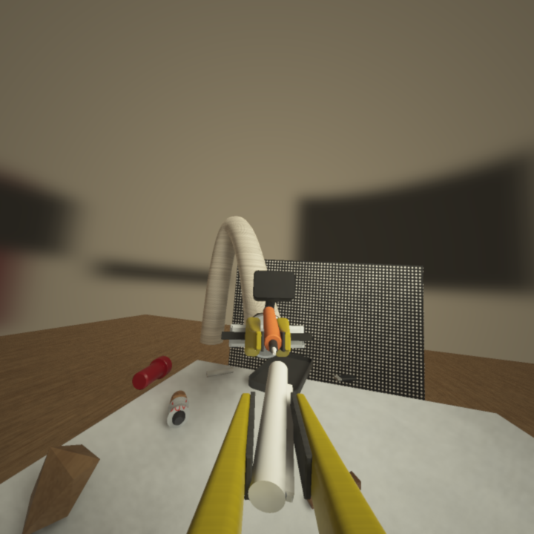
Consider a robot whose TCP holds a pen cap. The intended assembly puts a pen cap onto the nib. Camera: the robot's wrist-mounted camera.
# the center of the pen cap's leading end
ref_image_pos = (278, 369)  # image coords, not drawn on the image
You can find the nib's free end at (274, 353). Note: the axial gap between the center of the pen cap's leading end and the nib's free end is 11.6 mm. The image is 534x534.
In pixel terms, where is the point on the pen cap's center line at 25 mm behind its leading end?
(274, 409)

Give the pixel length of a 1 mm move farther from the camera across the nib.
1.6

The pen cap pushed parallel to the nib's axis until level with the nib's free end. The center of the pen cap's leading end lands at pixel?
(276, 357)

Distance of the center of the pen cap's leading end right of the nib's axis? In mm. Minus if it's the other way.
1.0

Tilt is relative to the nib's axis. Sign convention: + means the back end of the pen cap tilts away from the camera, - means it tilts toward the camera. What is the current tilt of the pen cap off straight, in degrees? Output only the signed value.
+2

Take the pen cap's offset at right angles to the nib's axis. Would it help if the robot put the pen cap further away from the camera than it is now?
No

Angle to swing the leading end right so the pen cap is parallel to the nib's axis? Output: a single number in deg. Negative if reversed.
-9

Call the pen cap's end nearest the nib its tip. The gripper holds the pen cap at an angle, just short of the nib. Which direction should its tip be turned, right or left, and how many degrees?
Left, 9 degrees
